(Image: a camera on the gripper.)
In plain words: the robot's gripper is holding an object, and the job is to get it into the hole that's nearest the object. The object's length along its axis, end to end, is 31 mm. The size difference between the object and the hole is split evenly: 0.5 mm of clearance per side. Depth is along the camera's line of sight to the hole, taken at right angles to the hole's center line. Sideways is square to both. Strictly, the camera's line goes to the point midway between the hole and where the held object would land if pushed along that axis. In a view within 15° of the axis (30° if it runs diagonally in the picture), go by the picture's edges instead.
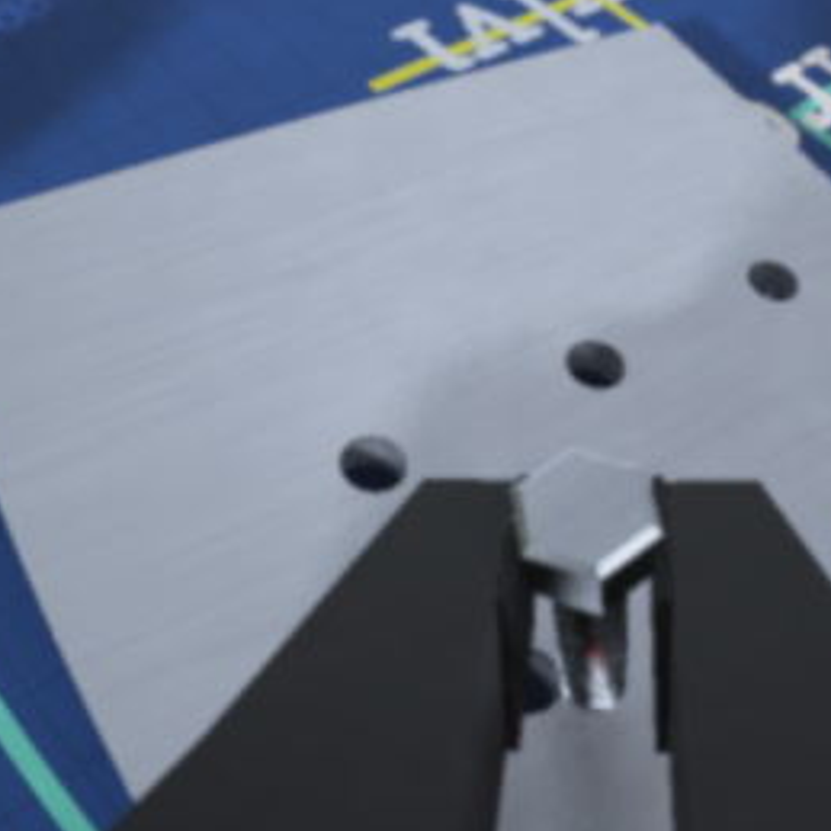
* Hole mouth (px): (525, 680)
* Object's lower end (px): (594, 684)
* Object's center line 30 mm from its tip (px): (585, 510)
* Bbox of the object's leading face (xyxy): [562, 655, 627, 713]
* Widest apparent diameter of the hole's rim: 77 px
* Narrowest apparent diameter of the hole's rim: 67 px
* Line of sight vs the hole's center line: 24 deg
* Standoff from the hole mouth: 4.6 mm
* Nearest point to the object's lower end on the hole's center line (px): (533, 661)
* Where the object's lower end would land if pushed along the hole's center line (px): (584, 702)
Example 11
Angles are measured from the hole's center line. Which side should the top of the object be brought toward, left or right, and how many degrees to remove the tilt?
Right, 12°
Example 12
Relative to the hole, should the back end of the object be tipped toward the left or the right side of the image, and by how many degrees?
Toward the right side, 12 degrees
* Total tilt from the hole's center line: 13 deg
